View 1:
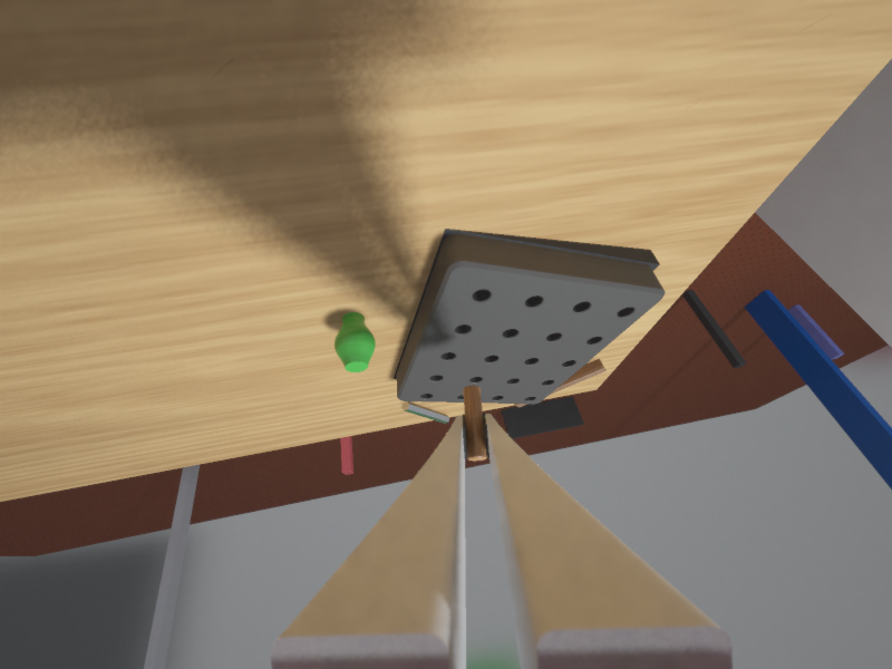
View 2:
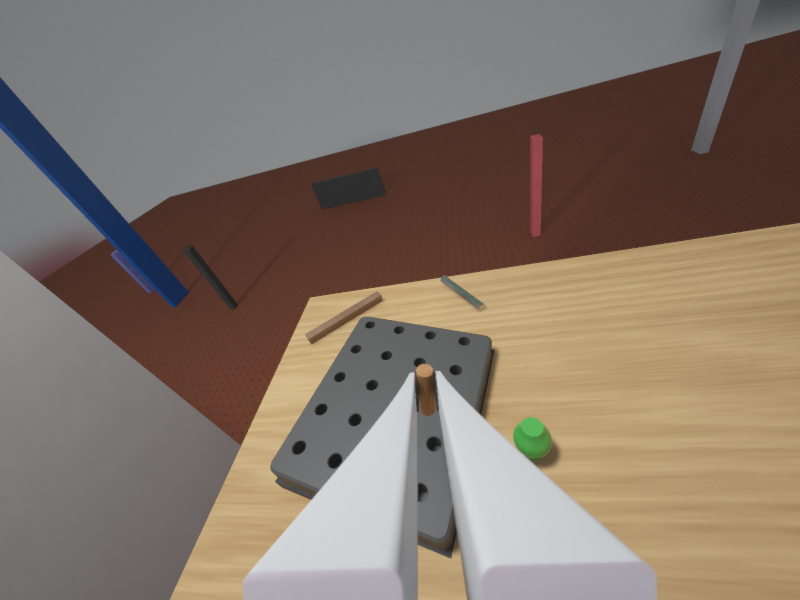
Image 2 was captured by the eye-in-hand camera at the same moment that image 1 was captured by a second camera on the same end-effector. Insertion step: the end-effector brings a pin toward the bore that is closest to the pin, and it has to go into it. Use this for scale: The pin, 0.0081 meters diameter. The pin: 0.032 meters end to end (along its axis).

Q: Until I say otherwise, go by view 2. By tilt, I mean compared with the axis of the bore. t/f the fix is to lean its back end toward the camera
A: true

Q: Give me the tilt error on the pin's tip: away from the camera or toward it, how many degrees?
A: Toward the camera, 4°

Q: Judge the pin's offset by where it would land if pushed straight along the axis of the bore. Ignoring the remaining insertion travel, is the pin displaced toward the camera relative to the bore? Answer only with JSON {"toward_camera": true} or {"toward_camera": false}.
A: {"toward_camera": false}

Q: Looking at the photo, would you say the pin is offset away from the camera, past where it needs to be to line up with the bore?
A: Yes

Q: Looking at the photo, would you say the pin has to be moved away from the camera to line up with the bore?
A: No

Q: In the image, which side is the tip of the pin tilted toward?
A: Left

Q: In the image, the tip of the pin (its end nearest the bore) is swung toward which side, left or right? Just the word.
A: left
